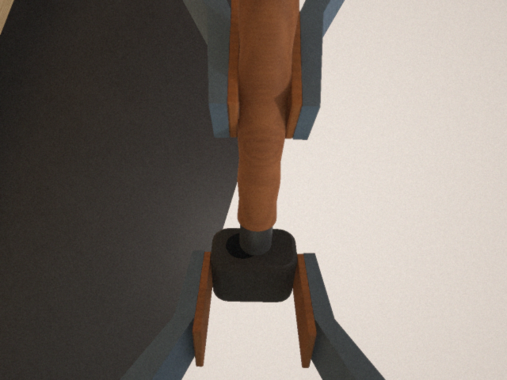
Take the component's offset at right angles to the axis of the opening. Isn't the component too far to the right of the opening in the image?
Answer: Yes

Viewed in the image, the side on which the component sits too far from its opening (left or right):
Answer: Right

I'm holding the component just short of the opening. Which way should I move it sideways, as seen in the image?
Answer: Left.

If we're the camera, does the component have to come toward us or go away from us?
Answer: toward us

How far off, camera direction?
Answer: 1 mm too far from the camera.
